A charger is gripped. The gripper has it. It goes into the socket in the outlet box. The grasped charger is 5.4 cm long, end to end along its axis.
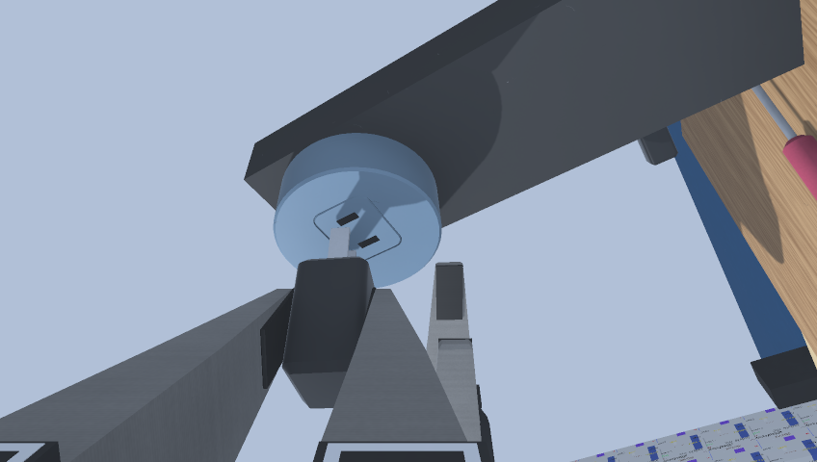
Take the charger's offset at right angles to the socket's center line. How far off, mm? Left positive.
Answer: 5 mm
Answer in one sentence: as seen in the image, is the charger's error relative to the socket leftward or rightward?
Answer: Its error is leftward.
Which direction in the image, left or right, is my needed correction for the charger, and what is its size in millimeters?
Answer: Right, 5 mm
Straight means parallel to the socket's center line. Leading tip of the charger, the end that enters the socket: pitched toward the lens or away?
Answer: Toward the lens
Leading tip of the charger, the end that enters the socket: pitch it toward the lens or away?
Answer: Away
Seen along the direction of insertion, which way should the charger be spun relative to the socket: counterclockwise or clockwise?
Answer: It should be spun counterclockwise.
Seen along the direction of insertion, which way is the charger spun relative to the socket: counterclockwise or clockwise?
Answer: It's spun clockwise.
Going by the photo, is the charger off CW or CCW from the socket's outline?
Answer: It's off 25° CW.
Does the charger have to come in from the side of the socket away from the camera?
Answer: Yes
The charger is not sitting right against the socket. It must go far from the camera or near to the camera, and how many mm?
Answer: Near to the camera, by 4 mm.
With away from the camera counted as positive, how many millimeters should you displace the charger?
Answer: -4 mm
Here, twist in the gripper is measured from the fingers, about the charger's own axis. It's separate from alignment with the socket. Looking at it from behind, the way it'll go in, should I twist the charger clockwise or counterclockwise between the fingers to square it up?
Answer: clockwise
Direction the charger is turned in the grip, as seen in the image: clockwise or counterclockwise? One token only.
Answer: counterclockwise
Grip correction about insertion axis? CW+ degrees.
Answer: +5°
